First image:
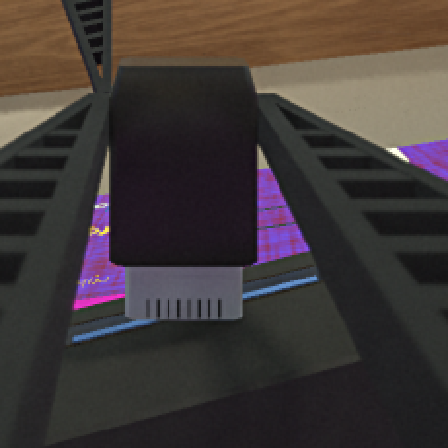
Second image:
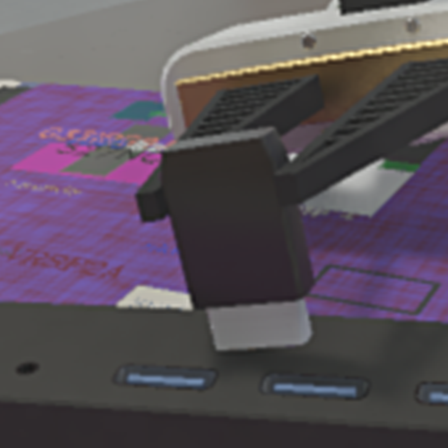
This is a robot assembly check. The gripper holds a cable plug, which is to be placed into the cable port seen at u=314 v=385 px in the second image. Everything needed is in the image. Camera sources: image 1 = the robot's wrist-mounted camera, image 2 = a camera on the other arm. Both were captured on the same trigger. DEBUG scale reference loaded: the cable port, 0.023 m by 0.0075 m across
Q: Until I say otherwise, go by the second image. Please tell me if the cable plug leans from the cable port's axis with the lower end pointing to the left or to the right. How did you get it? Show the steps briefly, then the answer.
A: Lower end at (263,341)
30 mm back along its center line: (235,217)
If it were straight, that would be at (254,221)
The difference has a component of 19.8 px to the left
At about 4.59 px/mm, that's 19.8 / 4.59 = 4.3 mm
Its upper end leans asin(4.3 / 30) = 8° that way, so its lower end points to the right
Answer: Right
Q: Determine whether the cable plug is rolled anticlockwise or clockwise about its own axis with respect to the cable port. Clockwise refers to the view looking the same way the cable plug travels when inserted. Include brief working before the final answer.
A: Across its lower end, its midline runs from (219,345) to (309,338)
Matched to the cable port, that would run from (218,347) to (310,336)
So it's rolled about 6° clockwise
Answer: Clockwise
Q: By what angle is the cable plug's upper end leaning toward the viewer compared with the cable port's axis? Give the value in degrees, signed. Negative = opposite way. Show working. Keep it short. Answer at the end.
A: If it were straight, the cable plug would be seen about 60° from end-on
It's seen about 69° from end-on
Its upper end leans 69 - 60 = 9° away from the viewer, so its lower end points toward the viewer
Answer: -9
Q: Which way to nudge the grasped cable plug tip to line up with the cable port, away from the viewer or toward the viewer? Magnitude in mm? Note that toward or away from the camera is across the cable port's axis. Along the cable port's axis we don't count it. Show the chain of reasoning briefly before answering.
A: The second image: lower end at (263,341), cable port at (314,385)
The first image: lower end at (183,310), cable port at (115,324)
Let g be the gap along the axis, d the offset away from the second image's camera, and s the offset to the right in the second image
s ≈ -10.7 mm
In the second image it looks 10.7 mm out along the axis: 0.84 g + 0.54 d + 0.01 s = 10.7
In the first image it looks -0.7 mm out along the axis: 0.92 g - 0.39 d - 0.08 s = -0.7
Solving: g = 4.1 mm, d = 13.6 mm
Answer: 13.6 mm toward
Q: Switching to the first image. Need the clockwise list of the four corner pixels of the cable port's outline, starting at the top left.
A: (60,329), (167,302), (171,318), (58,347)
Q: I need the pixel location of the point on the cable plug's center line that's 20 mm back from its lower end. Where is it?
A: (183,206)
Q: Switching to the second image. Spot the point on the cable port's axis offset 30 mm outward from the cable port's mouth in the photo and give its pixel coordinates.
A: (307,263)
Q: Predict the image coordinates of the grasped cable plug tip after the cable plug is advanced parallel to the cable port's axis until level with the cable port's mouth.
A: (265,357)
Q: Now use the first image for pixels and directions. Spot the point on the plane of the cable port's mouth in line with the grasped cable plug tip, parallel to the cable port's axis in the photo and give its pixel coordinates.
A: (187,332)
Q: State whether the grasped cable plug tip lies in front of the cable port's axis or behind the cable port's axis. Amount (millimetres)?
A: 10.6 mm in front
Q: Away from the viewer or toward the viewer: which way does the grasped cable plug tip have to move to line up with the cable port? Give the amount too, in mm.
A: 10.6 mm away
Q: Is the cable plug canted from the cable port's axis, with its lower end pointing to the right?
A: No
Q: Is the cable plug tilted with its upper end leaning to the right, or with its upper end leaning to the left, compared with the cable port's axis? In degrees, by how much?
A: 10° right
